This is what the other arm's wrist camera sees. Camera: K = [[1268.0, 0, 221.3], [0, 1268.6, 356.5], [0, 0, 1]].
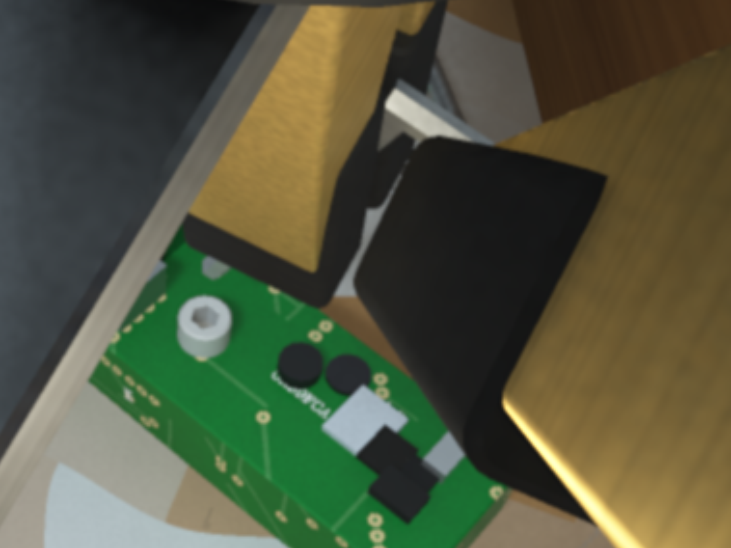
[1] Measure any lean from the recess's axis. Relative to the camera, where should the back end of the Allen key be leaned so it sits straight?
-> Away from the camera
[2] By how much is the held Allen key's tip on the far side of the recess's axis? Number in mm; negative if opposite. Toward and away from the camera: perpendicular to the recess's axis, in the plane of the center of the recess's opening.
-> -0.5
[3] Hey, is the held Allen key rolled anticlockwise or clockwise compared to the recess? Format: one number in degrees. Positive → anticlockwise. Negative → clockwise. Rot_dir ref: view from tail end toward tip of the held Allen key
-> 15.8
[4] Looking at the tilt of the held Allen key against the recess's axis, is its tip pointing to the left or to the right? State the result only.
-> Left
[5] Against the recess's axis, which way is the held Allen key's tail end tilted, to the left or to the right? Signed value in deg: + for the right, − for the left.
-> 13.4
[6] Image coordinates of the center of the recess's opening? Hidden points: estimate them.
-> x=205, y=316
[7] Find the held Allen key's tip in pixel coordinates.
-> x=212, y=268
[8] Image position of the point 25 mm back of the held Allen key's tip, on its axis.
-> x=264, y=224
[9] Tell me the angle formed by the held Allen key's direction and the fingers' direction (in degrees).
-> 19.4
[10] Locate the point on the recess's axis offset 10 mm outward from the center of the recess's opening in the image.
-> x=208, y=277
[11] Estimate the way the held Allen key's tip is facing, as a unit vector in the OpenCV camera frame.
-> [-0.26, 0.14, 0.96]
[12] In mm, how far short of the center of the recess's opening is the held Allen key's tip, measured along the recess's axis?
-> 12.9 mm
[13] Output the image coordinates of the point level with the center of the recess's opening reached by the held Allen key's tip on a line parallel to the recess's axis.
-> x=208, y=319
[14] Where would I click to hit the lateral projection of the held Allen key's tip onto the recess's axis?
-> x=209, y=265
